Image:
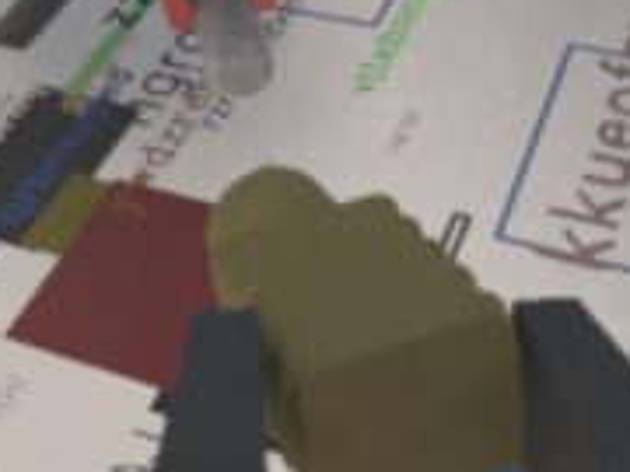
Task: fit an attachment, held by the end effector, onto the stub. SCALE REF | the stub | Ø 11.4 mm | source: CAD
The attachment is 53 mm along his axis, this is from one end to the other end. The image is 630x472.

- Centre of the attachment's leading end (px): [270, 228]
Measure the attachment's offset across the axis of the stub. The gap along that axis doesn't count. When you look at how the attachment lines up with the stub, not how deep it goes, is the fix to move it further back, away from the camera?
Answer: No
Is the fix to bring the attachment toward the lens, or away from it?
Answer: Toward the lens, 8 mm.
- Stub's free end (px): [241, 73]
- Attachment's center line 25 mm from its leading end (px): [327, 302]
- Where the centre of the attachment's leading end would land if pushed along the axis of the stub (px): [241, 114]
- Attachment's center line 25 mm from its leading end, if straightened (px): [299, 338]
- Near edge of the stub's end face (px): [235, 52]
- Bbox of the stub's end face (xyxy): [217, 51, 265, 94]
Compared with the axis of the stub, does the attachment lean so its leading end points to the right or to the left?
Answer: Left
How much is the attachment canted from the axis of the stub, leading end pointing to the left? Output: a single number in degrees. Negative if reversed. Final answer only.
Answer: 11
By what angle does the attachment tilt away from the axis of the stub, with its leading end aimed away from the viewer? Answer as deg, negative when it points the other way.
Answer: 9
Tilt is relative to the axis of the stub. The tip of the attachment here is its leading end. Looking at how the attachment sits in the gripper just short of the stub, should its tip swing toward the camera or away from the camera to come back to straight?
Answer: Its tip should swing 9° toward the camera.
